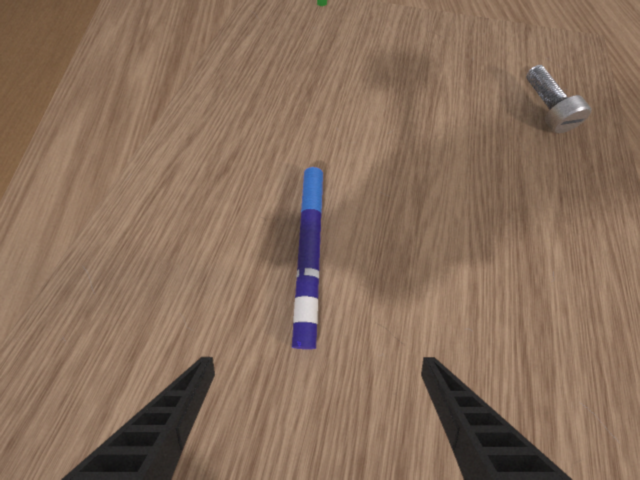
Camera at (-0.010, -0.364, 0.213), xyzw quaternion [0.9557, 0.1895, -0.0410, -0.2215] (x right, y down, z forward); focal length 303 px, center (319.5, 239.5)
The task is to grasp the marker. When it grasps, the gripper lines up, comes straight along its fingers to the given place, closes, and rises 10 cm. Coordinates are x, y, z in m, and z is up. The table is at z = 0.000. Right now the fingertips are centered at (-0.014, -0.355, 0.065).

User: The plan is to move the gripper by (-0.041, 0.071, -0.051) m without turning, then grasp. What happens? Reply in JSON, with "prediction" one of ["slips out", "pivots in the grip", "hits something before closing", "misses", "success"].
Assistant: {"prediction": "success"}

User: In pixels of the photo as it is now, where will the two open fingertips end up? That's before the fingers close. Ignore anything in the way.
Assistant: (238, 248) and (368, 249)

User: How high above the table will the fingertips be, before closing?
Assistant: 0.014 m

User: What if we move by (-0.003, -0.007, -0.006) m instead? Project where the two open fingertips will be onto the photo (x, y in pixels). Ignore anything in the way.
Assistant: (204, 379) and (407, 380)

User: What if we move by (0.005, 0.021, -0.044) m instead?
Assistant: (261, 339) and (415, 340)
